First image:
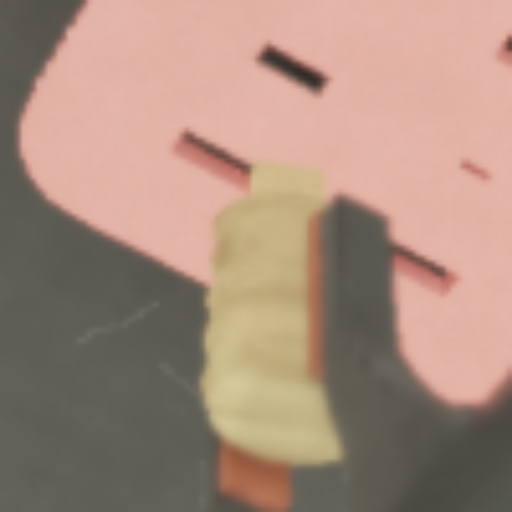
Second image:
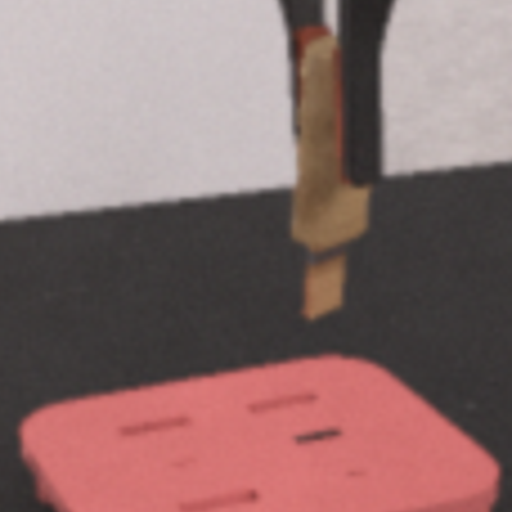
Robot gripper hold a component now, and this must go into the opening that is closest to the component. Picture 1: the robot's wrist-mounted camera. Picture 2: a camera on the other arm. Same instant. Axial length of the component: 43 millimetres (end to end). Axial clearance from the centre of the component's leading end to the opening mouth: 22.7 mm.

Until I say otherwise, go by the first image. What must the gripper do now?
Tilt the component's tail end 3.4 degrees left and 7.5 degrees to the far side, pivoting on its leading end. Roll it 20.5 degrees clockwise, as seen from its tail end. Shift the component 0.8 mm left and 1.3 mm to the far side. Then guide it straight in.

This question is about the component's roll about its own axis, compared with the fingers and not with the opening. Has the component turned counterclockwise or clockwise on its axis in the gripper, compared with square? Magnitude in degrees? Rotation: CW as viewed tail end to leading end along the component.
20.5 degrees counterclockwise
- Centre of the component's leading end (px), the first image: [287, 171]
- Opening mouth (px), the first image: [292, 69]
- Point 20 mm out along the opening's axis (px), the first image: [280, 167]
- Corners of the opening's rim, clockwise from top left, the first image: [267, 46], [327, 78], [317, 93], [258, 60]
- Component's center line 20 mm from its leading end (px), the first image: [290, 269]
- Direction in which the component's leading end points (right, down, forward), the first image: [-0.01, -0.38, 0.93]
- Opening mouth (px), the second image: [317, 436]
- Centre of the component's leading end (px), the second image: [322, 310]
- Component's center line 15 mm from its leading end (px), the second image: [329, 223]
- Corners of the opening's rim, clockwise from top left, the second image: [294, 437], [335, 429], [340, 434], [299, 442]
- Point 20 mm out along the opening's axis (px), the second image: [318, 322]
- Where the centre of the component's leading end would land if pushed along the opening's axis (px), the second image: [320, 439]
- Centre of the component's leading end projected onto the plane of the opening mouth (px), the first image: [301, 59]

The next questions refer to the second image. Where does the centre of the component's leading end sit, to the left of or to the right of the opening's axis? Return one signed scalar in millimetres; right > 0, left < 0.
0.5
